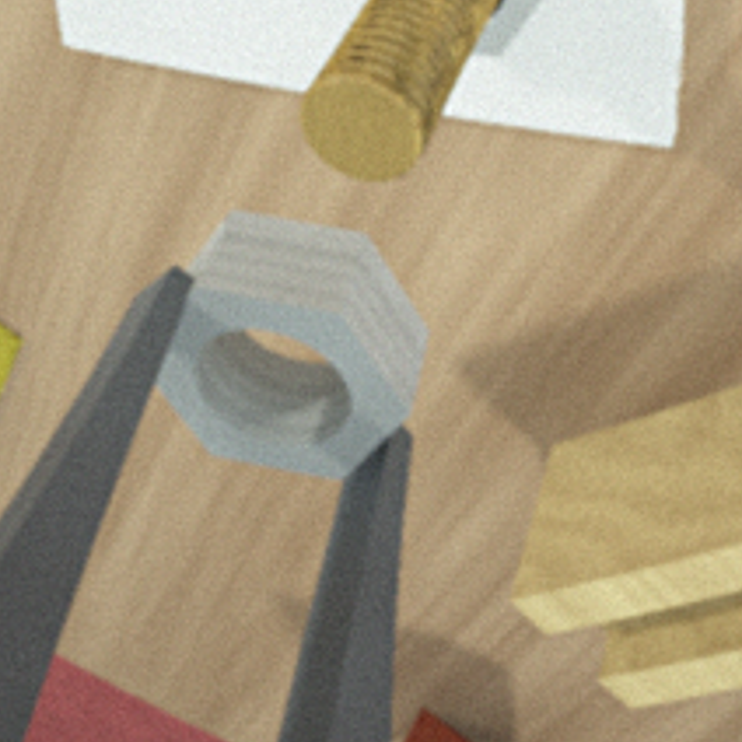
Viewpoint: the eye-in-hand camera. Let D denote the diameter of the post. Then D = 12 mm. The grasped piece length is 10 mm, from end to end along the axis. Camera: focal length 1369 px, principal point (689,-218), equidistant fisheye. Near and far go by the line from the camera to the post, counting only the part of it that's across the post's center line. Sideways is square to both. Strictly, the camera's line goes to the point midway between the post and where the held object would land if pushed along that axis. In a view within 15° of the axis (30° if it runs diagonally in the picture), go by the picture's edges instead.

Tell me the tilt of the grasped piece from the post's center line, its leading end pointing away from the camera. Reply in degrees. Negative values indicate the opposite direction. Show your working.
If it were straight, the grasped piece would be seen about 48° from end-on
It's seen about 44° from end-on
Its tail end leans 48 - 44 = 4° towards the camera, so its leading end points away from the camera
Answer: +4

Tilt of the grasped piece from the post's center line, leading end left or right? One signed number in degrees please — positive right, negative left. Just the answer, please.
-6

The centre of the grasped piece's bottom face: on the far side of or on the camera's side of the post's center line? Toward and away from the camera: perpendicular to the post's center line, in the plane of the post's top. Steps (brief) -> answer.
Leading end at (300,307), post at (358,132)
Gap along the axis ≈ 14.8 mm
Pushed straight on, it lands at (355,203)
Its miss has a component of 63.0 px away from the camera
Scale that way ≈ 8.04 px/mm
Offset = 63.0 / 8.04 = 7.8 mm
Answer: Far side

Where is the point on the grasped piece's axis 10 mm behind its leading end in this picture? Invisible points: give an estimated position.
(272,388)

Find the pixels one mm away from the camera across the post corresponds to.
8.4

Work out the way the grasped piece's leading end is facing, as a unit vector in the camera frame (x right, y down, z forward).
[0.00, -0.33, 0.94]

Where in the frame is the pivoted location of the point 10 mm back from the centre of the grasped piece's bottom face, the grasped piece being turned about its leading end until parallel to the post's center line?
(257,388)

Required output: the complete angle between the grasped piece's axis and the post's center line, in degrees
7 degrees
